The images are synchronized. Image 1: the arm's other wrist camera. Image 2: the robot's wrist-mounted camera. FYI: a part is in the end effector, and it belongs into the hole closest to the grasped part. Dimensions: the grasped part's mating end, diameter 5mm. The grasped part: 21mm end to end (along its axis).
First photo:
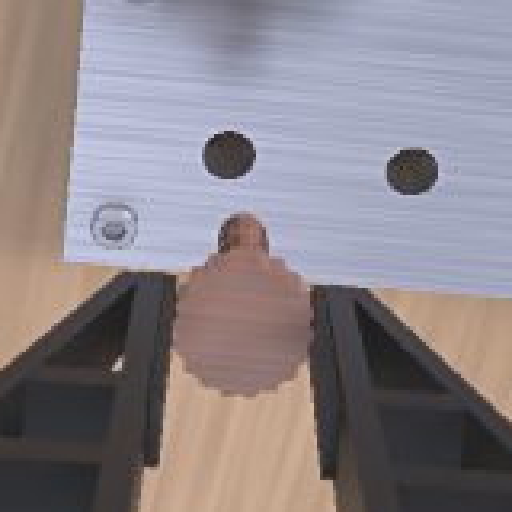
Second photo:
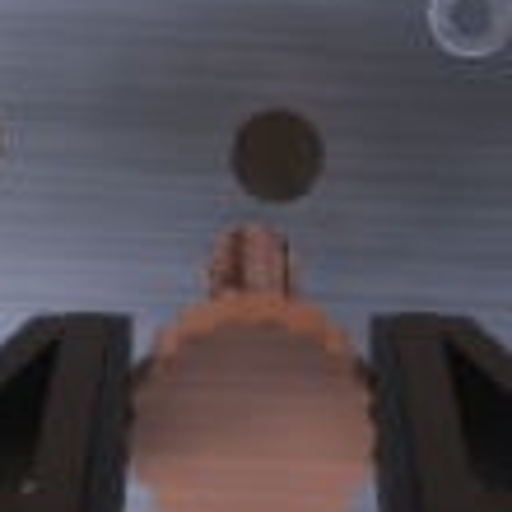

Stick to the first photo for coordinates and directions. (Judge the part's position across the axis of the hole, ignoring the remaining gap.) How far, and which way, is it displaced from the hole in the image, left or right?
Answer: 1.1 mm right
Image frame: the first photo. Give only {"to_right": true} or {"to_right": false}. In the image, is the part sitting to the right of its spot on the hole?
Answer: {"to_right": true}
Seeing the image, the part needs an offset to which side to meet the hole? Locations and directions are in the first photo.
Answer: The left
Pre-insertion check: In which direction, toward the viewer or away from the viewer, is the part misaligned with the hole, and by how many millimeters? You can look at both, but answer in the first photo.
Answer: Toward the viewer, 2.1 mm
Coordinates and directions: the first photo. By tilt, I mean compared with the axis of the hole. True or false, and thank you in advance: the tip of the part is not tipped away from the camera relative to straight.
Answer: False
